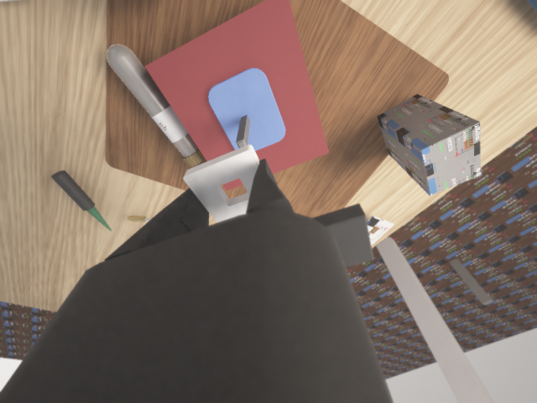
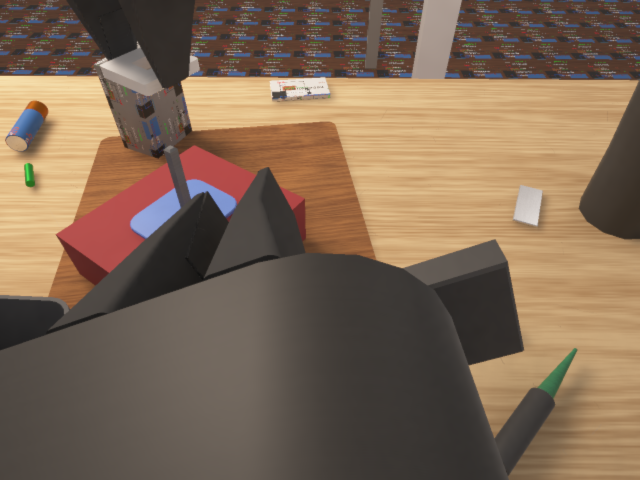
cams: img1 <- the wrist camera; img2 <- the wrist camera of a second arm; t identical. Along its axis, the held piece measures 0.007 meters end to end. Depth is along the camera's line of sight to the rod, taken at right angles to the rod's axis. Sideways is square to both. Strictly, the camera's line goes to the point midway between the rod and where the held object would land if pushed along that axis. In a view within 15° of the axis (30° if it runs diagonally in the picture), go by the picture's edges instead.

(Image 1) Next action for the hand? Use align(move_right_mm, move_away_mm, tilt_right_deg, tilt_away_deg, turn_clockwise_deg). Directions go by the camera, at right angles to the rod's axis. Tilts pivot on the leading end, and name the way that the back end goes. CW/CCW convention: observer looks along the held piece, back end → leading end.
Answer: align(0.4, -2.1, 0, 0, 0)
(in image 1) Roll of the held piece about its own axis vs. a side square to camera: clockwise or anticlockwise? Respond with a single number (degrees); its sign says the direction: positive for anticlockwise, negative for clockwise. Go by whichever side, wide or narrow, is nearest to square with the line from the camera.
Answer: 35
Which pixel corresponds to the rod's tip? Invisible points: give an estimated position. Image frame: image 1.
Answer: [241, 145]
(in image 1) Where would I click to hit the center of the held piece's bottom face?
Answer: [234, 185]
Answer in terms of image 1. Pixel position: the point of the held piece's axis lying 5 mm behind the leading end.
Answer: [233, 191]
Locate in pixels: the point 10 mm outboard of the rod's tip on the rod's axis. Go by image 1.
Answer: [240, 151]
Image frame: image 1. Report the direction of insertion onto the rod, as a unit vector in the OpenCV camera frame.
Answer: [-0.04, -0.62, 0.78]
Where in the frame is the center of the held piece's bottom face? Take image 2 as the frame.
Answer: [152, 73]
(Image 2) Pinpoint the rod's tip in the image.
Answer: [169, 147]
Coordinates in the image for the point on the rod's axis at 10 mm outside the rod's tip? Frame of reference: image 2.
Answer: [166, 134]
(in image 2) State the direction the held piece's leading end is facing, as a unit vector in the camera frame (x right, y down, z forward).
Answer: [0.00, 0.69, 0.73]
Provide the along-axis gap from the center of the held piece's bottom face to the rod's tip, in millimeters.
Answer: 51 mm
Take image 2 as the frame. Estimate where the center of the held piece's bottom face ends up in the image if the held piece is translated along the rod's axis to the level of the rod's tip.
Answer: [173, 147]
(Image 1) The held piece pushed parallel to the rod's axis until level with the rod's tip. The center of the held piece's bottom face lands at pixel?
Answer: [240, 147]
